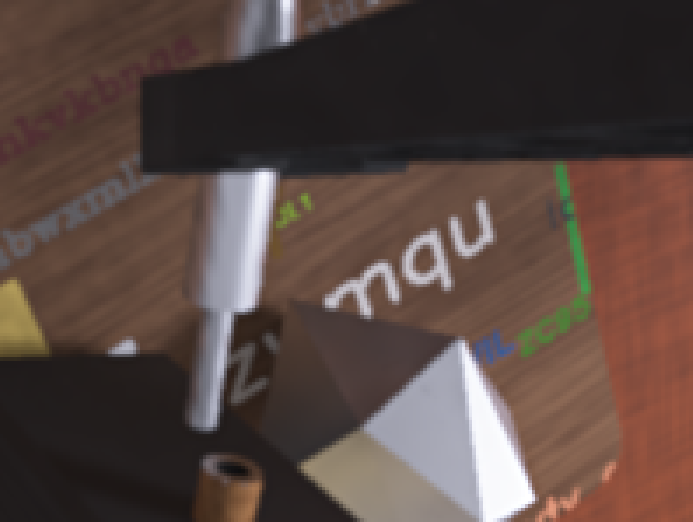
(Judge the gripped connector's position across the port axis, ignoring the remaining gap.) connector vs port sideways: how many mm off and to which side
5.2 mm, left

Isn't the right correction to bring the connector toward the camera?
Yes

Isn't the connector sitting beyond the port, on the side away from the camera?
Yes

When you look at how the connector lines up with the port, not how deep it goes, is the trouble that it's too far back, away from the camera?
Yes

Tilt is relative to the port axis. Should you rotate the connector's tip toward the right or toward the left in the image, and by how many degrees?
Toward the left, 2°

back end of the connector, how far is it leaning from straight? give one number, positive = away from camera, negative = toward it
-3°

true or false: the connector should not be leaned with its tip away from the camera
true

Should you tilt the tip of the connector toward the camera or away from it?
toward
